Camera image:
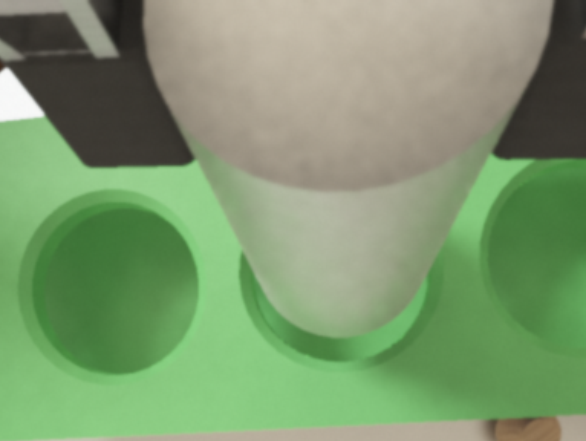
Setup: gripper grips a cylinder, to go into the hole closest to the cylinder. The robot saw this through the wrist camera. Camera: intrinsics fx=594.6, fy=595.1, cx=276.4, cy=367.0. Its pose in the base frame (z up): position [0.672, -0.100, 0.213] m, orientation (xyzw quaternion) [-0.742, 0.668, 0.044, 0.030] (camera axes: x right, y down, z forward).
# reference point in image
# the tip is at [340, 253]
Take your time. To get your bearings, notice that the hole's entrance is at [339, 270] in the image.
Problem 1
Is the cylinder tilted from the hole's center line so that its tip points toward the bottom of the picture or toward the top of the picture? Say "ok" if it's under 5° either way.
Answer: Down

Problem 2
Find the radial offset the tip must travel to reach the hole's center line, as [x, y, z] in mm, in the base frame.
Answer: [-1.0, 0.0, 0.0]

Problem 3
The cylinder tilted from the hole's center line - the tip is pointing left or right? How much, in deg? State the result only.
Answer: 0°

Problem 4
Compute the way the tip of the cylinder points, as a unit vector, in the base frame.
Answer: [-0.13, -0.01, -0.99]

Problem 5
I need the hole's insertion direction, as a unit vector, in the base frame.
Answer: [0.00, 0.00, -1.00]

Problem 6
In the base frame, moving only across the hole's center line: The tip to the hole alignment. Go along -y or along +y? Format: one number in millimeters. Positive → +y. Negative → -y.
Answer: 0.0

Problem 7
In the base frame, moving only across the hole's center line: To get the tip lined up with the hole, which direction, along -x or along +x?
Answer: -x

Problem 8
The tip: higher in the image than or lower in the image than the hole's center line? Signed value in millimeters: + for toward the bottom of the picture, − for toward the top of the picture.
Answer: -1.0

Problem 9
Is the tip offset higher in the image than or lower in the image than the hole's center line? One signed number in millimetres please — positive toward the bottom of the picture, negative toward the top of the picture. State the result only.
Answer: -1.0
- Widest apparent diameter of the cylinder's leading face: 172 px
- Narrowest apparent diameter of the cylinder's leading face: 165 px
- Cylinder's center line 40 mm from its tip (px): [340, 90]
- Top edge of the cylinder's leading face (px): [340, 171]
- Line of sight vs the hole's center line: 8°
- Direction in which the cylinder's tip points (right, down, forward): [0.10, 0.12, 0.99]
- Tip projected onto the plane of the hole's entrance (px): [340, 263]
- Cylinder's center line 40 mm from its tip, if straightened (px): [340, 159]
